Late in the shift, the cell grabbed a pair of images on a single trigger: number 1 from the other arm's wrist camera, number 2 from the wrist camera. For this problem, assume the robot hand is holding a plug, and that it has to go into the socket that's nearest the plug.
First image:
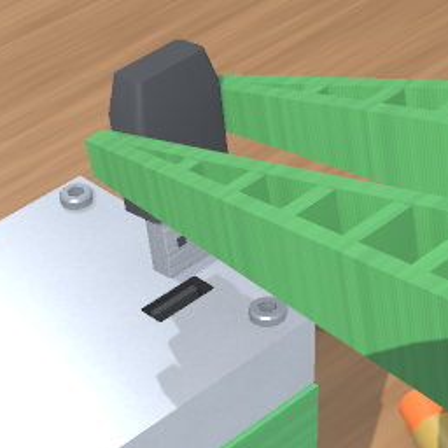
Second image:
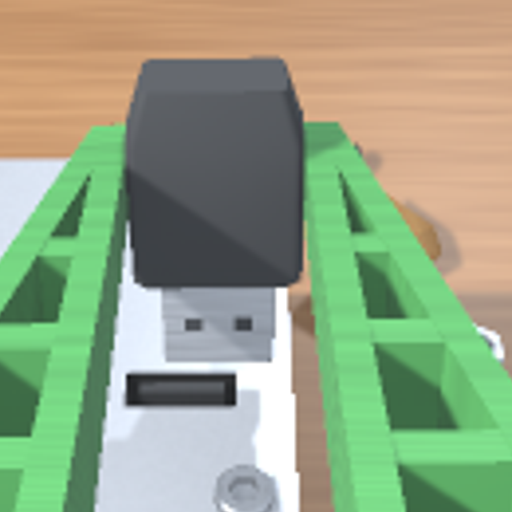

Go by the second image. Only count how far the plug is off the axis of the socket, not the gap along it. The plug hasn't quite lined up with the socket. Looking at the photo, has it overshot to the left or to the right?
It has overshot to the right.
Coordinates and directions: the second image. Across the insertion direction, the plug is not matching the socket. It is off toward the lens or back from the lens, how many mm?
Back from the lens, 1.5 mm.
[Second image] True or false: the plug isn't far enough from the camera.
False
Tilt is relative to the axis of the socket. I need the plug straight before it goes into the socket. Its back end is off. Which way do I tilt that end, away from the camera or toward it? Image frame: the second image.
Toward the camera.
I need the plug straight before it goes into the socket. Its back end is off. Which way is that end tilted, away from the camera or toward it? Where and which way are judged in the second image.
Away from the camera.
